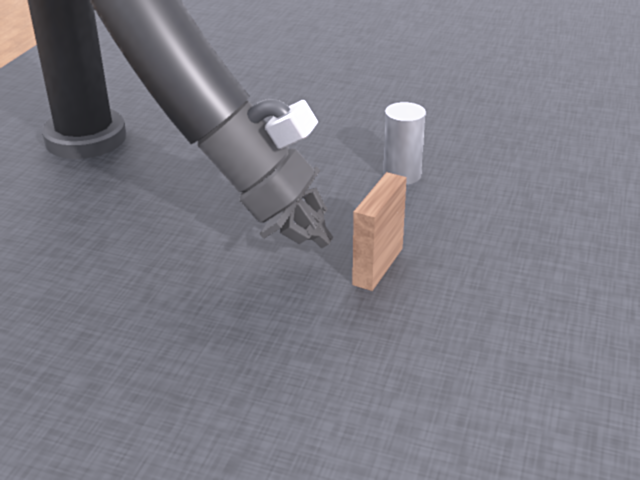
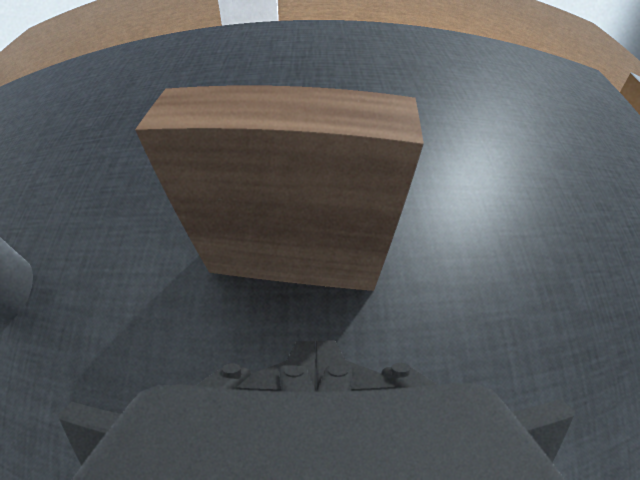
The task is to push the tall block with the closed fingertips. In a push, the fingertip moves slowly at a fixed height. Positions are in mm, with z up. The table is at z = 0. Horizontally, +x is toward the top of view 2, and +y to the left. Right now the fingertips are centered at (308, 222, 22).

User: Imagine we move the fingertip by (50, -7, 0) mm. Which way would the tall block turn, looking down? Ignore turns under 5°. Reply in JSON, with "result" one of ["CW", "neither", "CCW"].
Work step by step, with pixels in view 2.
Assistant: The push goes from (316, 354) to (336, 220).
In view 2, it goes mostly up.
The center of mass is at (285, 204). Projected to the push's height, it's at (288, 232).
The push's line passes right of the center of mass.
Pushing up, right of the center of mass, turns it counterclockwise.
Answer: {"result": "CCW"}
